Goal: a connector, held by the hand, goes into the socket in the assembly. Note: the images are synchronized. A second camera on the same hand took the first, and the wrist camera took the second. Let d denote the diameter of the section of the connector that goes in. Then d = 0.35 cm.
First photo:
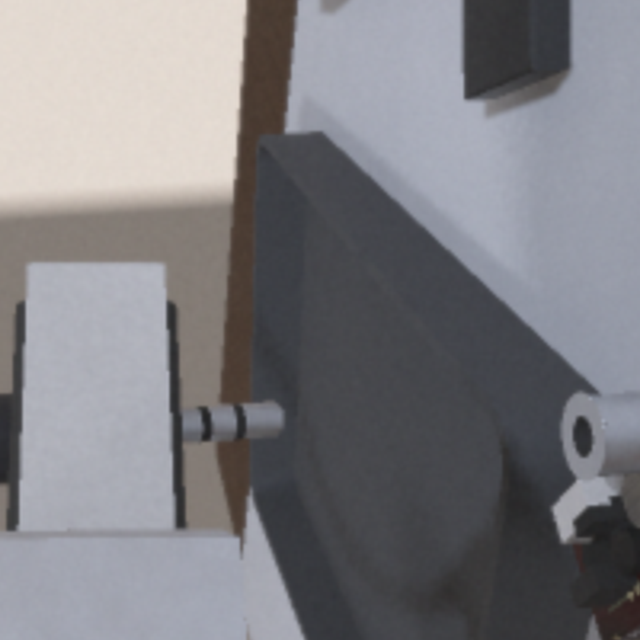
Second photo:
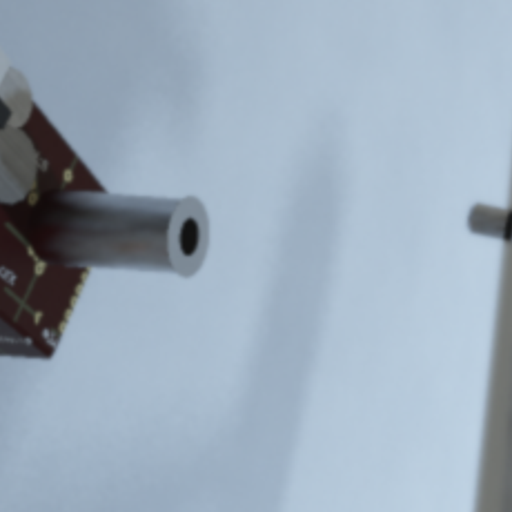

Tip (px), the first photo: (280, 418)
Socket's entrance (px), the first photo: (583, 436)
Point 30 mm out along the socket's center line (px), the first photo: (288, 460)
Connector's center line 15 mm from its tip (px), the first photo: (135, 429)
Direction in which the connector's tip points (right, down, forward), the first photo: [0.97, -0.07, 0.22]
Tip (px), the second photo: (469, 216)
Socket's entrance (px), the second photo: (189, 236)
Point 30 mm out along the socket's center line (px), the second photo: (463, 257)
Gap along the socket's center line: 29.9 mm
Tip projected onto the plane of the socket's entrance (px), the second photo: (201, 197)
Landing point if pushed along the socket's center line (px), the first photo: (567, 396)

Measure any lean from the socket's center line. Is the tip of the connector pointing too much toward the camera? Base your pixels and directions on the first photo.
No

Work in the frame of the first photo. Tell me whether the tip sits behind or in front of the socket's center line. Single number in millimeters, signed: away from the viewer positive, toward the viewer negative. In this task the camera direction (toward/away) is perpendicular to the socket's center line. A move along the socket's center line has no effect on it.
2.6

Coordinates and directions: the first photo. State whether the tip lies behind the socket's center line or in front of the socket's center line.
Behind
